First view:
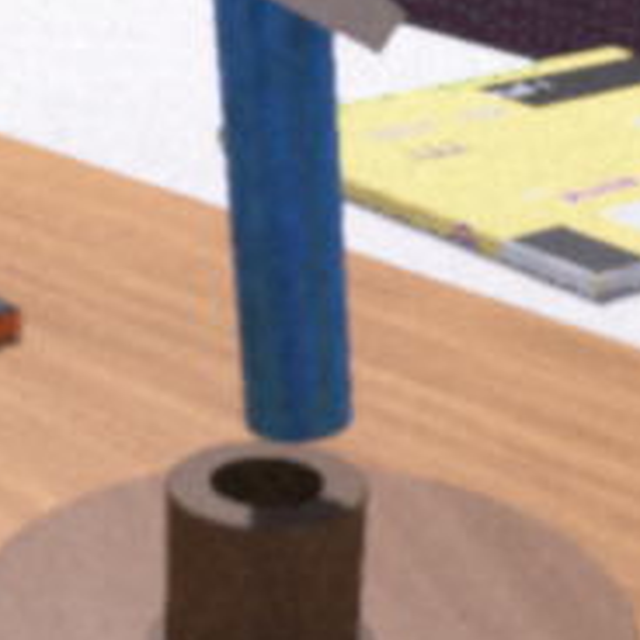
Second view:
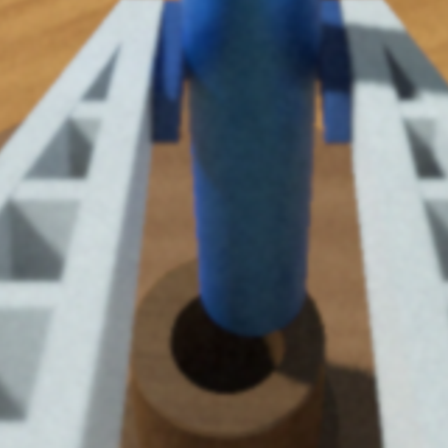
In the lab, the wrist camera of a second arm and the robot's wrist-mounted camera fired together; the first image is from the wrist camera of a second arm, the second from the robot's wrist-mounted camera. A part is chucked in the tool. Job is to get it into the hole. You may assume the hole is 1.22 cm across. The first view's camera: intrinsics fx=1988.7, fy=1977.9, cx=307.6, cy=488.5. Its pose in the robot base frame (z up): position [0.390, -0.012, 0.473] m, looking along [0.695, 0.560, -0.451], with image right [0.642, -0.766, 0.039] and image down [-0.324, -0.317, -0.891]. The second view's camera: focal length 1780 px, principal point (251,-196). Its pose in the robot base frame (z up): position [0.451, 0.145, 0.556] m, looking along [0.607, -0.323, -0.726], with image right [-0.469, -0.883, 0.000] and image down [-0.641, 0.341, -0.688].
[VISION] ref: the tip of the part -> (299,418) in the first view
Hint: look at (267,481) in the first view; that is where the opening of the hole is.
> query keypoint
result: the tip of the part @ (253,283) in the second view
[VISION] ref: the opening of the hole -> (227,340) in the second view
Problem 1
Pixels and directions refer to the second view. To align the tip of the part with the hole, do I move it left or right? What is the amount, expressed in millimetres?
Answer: left, 2.8 mm
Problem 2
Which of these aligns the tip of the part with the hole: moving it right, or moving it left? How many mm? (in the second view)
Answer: left, 2.8 mm
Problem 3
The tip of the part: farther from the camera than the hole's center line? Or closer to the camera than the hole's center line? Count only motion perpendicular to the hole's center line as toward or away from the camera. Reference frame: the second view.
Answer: farther
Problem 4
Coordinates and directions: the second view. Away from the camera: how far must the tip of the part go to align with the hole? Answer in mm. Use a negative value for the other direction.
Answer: -2.1
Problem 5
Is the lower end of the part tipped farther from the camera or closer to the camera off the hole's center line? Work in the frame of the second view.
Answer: farther
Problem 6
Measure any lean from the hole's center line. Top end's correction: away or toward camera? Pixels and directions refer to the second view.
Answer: away
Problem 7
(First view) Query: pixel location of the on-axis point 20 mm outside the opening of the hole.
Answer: (273,301)
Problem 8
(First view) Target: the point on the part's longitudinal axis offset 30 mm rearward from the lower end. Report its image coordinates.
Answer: (280,133)
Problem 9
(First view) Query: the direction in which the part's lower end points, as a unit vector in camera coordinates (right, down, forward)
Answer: [0.05, 0.87, 0.48]
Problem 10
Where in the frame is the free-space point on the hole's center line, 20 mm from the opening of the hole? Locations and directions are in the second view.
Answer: (225,244)
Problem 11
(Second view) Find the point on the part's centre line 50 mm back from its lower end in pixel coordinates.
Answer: (251,38)
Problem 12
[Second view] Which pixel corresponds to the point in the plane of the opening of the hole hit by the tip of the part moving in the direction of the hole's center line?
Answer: (253,321)
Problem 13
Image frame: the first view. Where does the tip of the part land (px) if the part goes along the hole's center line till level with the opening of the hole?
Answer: (296,490)
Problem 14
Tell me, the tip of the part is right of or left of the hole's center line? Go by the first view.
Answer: right
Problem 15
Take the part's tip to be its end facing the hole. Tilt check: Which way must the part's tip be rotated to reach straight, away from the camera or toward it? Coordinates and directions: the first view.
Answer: The tip must be rotated 2° toward the camera.
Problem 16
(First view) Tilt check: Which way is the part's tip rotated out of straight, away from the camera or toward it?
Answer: The tip is rotated 2° away from the camera.
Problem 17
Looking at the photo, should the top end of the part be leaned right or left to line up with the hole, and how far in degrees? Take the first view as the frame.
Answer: Right, 5°
